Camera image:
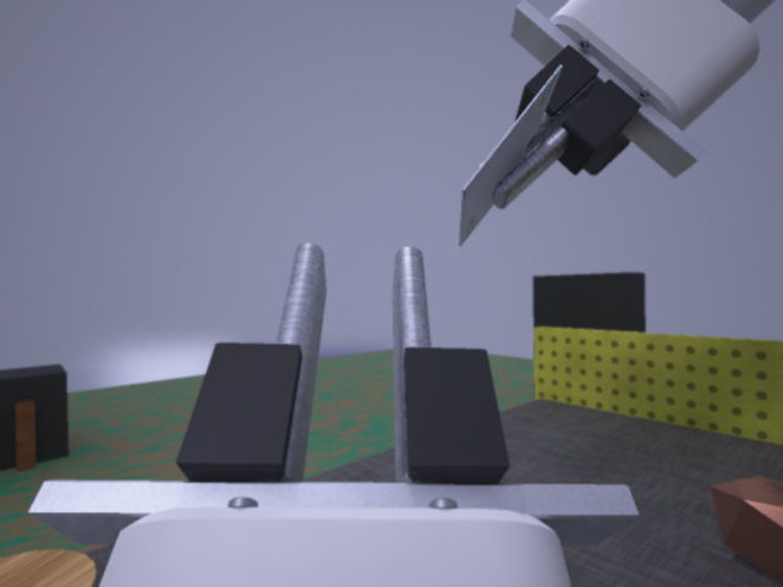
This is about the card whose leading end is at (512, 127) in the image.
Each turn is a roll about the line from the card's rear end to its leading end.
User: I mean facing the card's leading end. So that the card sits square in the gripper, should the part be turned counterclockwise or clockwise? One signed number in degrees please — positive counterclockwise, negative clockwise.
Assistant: -9
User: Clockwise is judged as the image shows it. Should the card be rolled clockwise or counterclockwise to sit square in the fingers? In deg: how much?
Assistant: 9° clockwise
